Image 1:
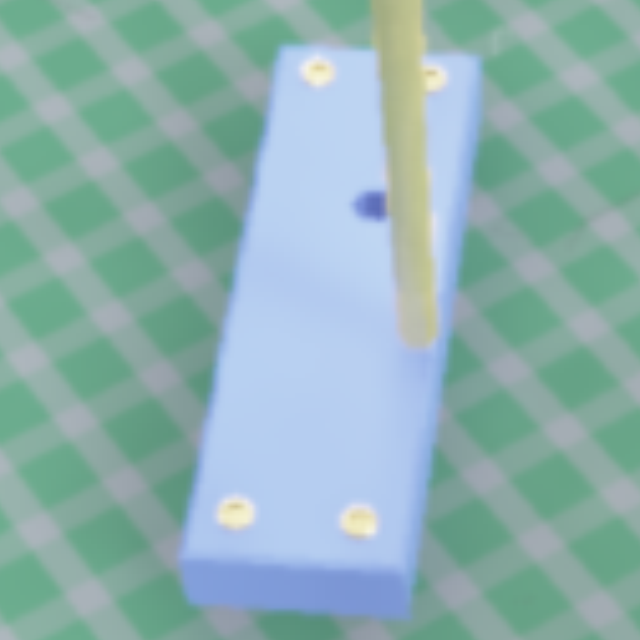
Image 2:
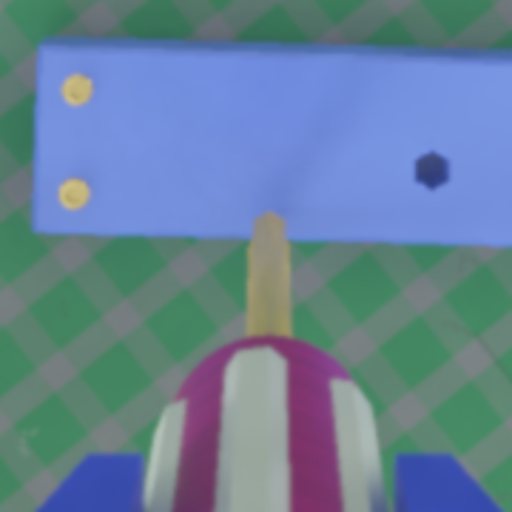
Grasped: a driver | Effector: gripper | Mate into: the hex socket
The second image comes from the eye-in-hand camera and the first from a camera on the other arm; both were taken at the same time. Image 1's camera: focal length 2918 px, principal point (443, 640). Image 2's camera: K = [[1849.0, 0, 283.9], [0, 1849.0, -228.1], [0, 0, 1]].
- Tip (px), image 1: (418, 336)
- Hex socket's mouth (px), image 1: (373, 204)
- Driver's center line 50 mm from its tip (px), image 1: (396, 14)
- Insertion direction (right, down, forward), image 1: [0.04, 0.56, 0.83]
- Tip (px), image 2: (269, 228)
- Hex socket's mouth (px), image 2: (432, 170)
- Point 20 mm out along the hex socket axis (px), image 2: (446, 204)
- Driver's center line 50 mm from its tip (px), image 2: (269, 344)
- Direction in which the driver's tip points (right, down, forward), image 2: [-0.01, 0.01, 1.00]
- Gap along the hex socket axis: 1.8 mm
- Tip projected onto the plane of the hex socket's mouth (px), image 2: (269, 225)
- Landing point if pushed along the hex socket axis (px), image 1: (419, 347)
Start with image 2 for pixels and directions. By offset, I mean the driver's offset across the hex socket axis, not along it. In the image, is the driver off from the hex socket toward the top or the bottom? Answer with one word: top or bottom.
bottom
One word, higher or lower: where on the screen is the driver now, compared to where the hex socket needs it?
lower
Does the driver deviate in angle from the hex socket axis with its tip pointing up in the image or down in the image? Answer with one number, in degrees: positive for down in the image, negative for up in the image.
0.0
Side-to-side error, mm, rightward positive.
-21.5 mm
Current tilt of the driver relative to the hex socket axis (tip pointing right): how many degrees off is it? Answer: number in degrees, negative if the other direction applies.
0.0
